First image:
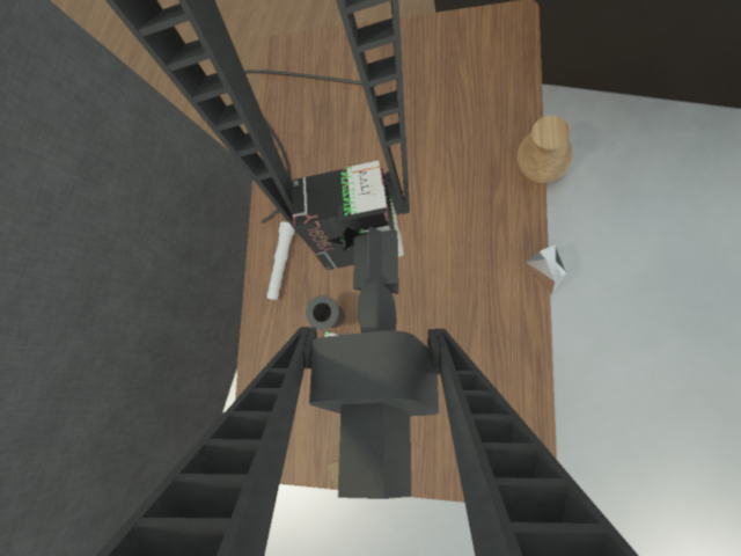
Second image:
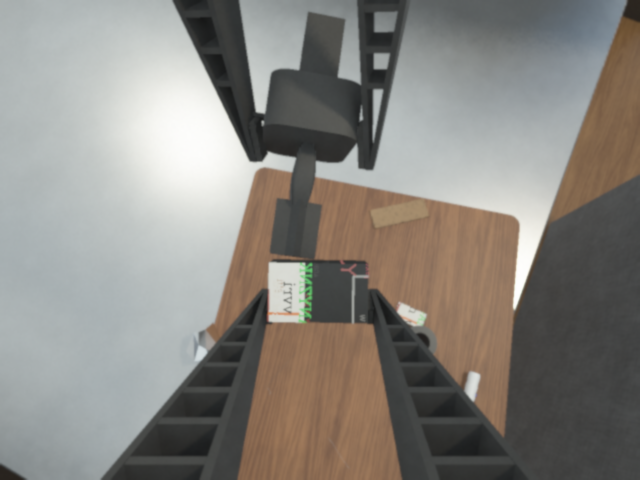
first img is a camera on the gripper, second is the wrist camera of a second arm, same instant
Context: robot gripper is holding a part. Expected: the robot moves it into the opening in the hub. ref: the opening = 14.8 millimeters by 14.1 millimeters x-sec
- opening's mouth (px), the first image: (353, 239)
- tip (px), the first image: (378, 236)
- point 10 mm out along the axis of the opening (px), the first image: (356, 268)
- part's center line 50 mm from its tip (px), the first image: (377, 400)
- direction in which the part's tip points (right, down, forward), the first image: [0.01, -0.92, 0.39]
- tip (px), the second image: (291, 256)
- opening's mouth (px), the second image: (317, 260)
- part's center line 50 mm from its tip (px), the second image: (312, 104)
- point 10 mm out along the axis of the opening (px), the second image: (317, 228)
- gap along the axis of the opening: 1 mm
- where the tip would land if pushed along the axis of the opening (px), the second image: (291, 259)
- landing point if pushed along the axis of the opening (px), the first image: (378, 234)
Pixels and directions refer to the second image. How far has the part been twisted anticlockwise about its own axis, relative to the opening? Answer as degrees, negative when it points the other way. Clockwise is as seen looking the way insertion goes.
9
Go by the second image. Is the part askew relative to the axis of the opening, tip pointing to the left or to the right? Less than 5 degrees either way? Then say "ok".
left
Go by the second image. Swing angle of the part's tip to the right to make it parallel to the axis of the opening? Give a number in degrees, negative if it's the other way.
7
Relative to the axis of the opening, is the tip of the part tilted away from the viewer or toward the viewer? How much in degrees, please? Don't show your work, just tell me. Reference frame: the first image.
toward, 2 degrees
